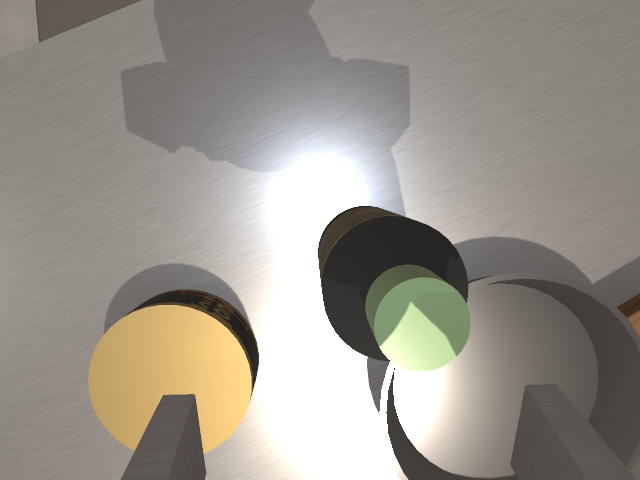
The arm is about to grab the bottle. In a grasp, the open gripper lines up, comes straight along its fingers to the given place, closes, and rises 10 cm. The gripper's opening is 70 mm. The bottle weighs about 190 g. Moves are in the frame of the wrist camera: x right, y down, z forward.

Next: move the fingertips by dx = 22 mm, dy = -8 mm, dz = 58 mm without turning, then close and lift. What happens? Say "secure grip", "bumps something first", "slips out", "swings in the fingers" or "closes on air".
secure grip

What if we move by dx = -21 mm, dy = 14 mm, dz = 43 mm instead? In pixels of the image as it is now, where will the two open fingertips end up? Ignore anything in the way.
(170, 423) and (394, 417)

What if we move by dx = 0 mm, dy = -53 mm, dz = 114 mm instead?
(264, 217) and (413, 214)

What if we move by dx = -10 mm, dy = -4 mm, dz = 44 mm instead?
(203, 364) and (425, 359)

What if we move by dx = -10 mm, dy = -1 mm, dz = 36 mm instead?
(197, 382) and (432, 375)

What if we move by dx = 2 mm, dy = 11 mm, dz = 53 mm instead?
(247, 402) and (455, 396)

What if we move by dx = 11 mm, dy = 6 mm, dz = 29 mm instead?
(264, 415) and (511, 408)

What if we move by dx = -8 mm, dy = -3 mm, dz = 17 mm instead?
(186, 396) and (458, 388)
